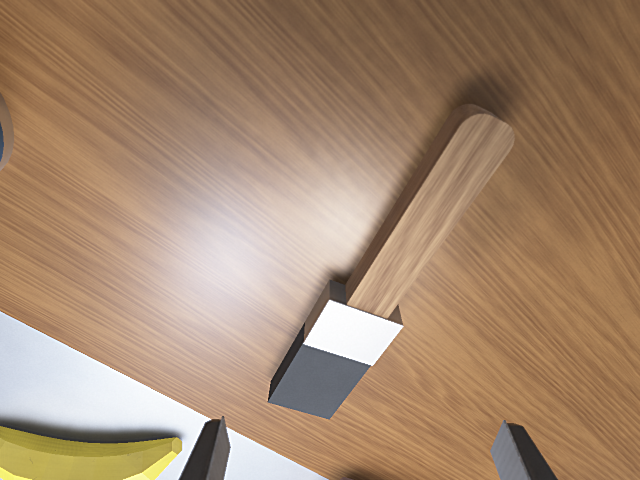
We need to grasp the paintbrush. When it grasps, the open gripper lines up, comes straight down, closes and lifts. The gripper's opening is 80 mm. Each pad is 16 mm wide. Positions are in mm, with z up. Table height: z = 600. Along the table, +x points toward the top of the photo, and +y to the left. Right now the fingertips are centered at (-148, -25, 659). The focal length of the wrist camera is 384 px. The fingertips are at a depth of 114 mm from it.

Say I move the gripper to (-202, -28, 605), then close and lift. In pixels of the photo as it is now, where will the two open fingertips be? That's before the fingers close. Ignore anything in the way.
(272, 390) and (434, 392)

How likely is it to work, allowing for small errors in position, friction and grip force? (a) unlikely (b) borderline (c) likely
b

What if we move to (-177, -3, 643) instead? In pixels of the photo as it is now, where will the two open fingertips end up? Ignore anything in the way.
(188, 436) and (402, 439)

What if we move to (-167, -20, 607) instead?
(247, 343) and (429, 345)
